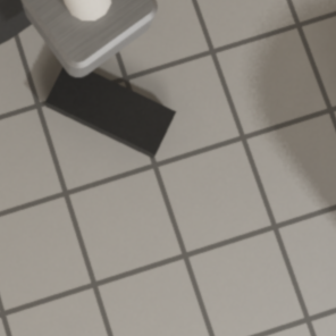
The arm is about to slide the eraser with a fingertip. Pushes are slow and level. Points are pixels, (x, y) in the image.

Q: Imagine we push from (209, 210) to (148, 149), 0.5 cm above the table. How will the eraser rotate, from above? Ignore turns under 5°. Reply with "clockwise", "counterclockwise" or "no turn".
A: no turn
